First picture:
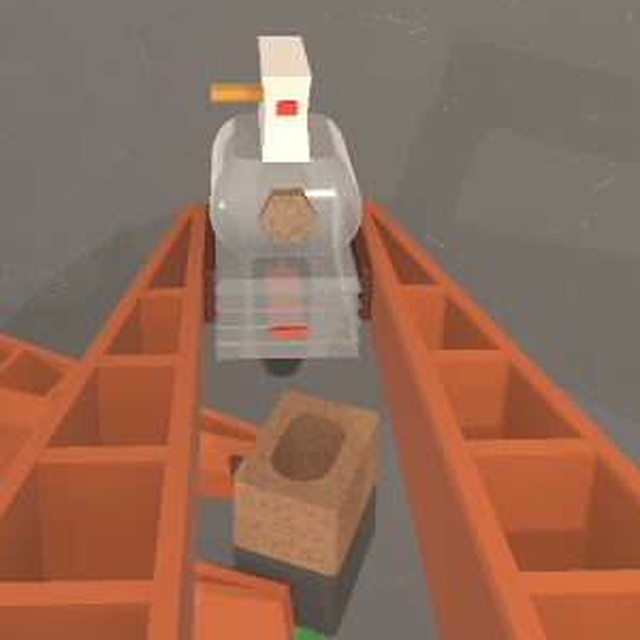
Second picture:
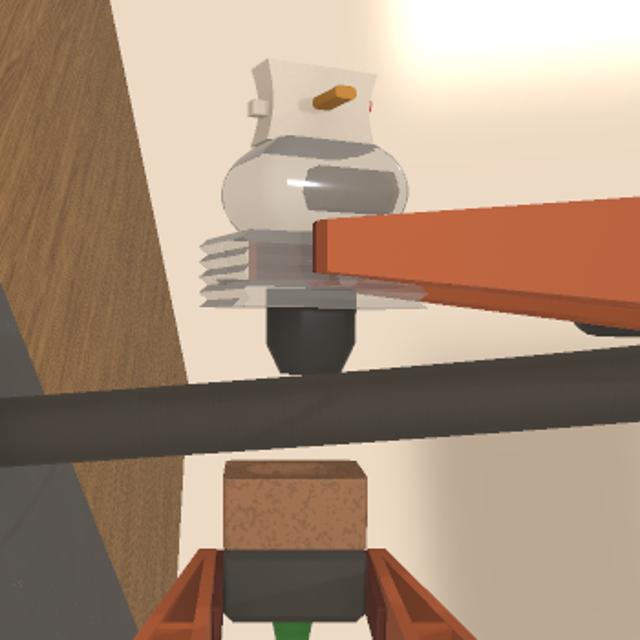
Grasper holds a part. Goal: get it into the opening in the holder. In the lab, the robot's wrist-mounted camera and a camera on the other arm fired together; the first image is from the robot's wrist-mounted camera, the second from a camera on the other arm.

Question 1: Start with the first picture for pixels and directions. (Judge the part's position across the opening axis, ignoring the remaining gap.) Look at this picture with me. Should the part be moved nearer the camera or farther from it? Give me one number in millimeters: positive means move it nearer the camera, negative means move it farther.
-1.1 mm
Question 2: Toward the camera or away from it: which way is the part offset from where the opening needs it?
Toward
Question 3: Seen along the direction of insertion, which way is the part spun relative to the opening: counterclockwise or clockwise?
It's spun counterclockwise.
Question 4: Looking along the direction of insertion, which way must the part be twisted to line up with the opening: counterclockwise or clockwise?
clockwise
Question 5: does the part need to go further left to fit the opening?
no
